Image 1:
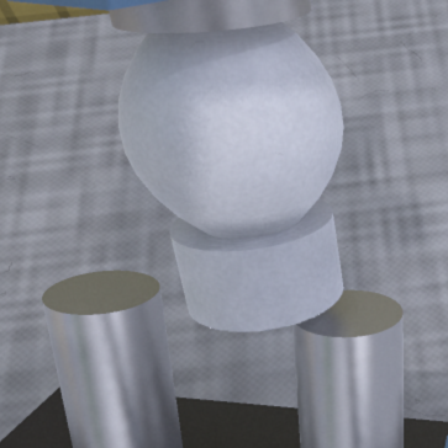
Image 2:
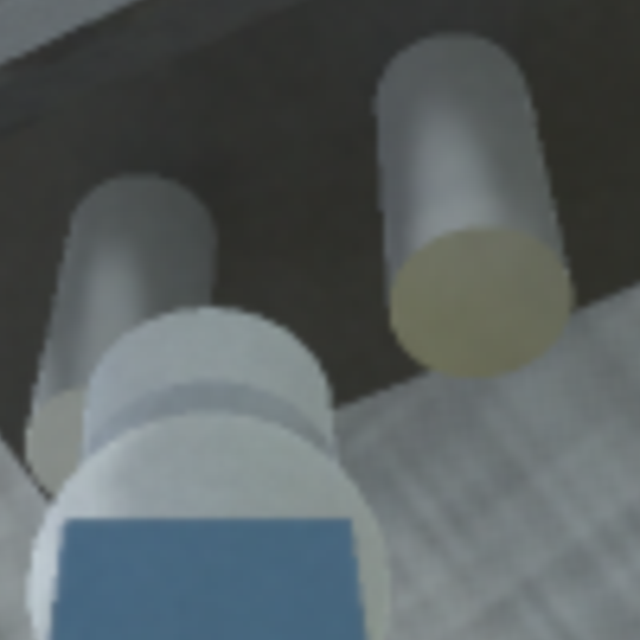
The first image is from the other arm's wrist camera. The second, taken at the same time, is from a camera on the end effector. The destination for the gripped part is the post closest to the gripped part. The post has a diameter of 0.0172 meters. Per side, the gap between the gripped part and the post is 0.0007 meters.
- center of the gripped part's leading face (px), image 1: (267, 296)
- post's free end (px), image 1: (348, 312)
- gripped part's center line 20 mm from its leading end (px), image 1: (243, 172)
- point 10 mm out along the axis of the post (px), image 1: (345, 253)
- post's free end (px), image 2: (111, 452)
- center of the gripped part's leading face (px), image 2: (208, 412)
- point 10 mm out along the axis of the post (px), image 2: (101, 518)
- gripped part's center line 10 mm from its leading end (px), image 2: (208, 472)
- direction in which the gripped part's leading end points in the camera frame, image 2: [0.00, -0.38, 0.92]
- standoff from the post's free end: 2.5 mm
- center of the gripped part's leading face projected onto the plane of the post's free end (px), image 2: (209, 396)
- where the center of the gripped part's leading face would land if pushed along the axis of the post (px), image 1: (268, 311)
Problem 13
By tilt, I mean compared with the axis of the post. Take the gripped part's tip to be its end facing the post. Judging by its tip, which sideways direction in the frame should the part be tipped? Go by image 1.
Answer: Left
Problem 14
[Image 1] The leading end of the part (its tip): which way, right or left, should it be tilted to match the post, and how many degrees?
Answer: Left, 5°
